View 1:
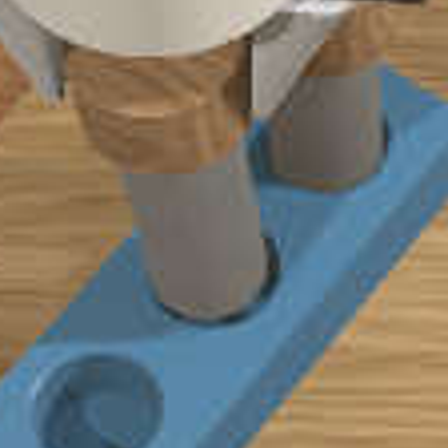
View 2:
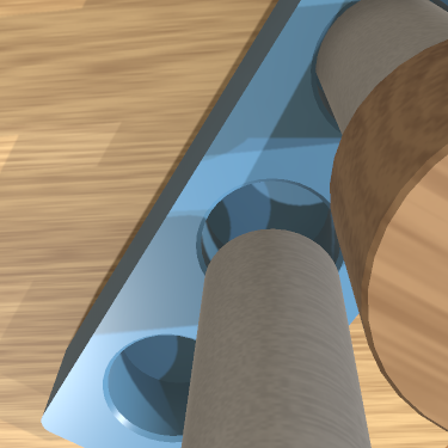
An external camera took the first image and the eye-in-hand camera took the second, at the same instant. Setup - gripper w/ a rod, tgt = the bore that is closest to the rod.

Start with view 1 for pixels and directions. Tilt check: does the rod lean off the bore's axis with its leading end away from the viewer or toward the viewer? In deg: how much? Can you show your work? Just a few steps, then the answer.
If it were straight, the rod would be seen about 31° from end-on
It's seen about 30° from end-on
Its back end leans 31 - 30 = 1° toward the viewer, so its leading end points away from the viewer
Answer: 1 degree away
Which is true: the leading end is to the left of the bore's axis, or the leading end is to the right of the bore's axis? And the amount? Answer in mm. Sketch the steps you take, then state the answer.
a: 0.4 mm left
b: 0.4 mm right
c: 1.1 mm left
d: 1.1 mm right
Leading end at [209, 270], bore at [214, 269]
Gap along the axis ≈ 7.0 mm
Pushed straight in, it lands at [211, 285]
Its miss has a component of 4.9 px to the left
Scale that way ≈ 4.34 px/mm
Offset = 4.9 / 4.34 = 1.1 mm
Answer: c
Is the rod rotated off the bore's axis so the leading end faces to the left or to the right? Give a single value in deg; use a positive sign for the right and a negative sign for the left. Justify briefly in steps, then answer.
Leading end at [209, 270]
50 mm back along its center line: [181, 154]
If it were straight, that would be at [190, 150]
The difference has a component of 9.6 px to the left
At about 4.73 px/mm, that's 9.6 / 4.73 = 2.0 mm
Its back end leans asin(2.0 / 50) = 2° that way, so its leading end points to the right
Answer: 2
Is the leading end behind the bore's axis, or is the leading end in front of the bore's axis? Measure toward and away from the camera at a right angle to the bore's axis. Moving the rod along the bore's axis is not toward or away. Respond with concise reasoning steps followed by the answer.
View 1: leading end at [209, 270], bore at [214, 269]
View 2: leading end at [271, 283], bore at [270, 246]
Let g be the gap along the axis, d the offset away from view 1's camera, and s the offset to the right in view 1
s ≈ -1.1 mm
In view 1 it looks 0.0 mm out along the axis: 0.51 g + 0.86 d = 0.0
In view 2 it looks 7.2 mm out along the axis: 0.49 g - 0.86 d - 0.13 s = 7.2
Solving: g = 7.1 mm, d = -4.2 mm
Answer: In front
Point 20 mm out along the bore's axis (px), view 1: [207, 224]
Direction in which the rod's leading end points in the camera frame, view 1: [0.07, 0.51, 0.86]
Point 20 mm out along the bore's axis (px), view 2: [275, 301]
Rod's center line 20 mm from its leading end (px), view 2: [273, 347]
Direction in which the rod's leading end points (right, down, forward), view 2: [0.08, -0.39, 0.92]
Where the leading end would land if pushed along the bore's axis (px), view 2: [270, 264]
